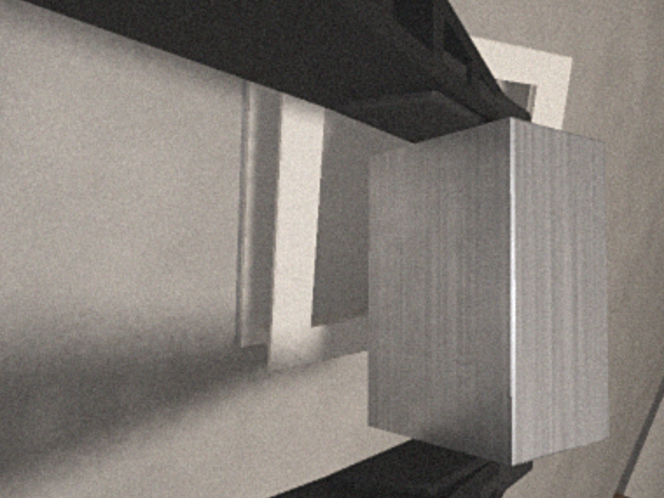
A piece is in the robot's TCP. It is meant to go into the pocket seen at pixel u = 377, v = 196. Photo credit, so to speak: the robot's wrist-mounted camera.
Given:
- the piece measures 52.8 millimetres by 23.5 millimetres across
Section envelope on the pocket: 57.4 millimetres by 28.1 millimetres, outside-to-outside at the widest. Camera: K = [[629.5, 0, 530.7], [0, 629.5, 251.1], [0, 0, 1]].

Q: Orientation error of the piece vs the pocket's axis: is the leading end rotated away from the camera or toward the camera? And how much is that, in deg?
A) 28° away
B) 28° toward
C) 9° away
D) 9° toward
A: C

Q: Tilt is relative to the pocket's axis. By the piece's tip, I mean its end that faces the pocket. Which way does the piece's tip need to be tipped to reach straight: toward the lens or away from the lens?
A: Toward the lens, by 9°.

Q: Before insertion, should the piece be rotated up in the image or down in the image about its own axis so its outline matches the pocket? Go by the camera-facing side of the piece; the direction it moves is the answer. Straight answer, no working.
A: down

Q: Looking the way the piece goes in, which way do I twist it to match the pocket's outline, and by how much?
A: Counterclockwise, 7°

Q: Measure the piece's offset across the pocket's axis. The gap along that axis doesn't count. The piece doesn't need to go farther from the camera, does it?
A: No, it doesn't.

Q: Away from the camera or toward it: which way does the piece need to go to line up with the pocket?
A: toward

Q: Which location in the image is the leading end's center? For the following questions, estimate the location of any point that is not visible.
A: (417,289)

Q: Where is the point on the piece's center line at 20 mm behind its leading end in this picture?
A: (479,288)

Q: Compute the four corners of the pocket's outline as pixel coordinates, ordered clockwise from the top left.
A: (328,52), (442,70), (416,308), (310,327)

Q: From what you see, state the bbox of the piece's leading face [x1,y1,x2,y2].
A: [368, 159, 459, 423]

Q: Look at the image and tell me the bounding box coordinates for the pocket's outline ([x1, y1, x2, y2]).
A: [310, 52, 442, 327]

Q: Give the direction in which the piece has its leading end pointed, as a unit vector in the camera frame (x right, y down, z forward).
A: [-0.71, 0.05, 0.70]

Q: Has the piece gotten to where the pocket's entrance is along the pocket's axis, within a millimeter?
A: no

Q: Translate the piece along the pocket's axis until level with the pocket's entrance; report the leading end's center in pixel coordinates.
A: (372,265)

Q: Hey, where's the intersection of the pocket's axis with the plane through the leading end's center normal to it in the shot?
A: (424,214)
